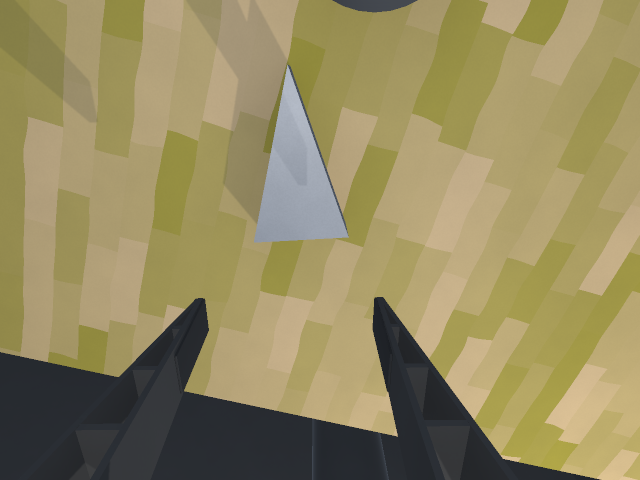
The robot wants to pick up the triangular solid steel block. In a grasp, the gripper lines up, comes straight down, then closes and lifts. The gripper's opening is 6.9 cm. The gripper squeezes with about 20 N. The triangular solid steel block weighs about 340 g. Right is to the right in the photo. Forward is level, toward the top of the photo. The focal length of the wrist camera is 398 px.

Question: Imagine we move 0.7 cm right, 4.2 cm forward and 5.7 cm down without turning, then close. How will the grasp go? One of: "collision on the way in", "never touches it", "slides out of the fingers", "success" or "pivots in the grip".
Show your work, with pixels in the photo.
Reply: Open fingertips: (239, 181) and (374, 181)
Their height above the table: 0.8 cm
Way in: clear.
The fingers overlap it by 1.4 cm from their tips.
Width at the pads: 3.6 cm
Once gripped, the pads press on it about 15° from head-on.
Weight: about 340 g
Center of mass: (298, 182), 0.0 cm horizontally from the middle of where it's gripped
The pads can hold that.
Answer: success

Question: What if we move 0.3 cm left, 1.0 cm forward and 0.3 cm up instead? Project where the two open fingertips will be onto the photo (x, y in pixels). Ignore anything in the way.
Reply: (195, 297) and (368, 296)

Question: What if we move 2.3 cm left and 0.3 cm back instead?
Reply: (153, 320) and (319, 319)

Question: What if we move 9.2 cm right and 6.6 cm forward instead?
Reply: (446, 154) and (637, 154)

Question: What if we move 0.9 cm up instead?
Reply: (201, 327) and (376, 325)
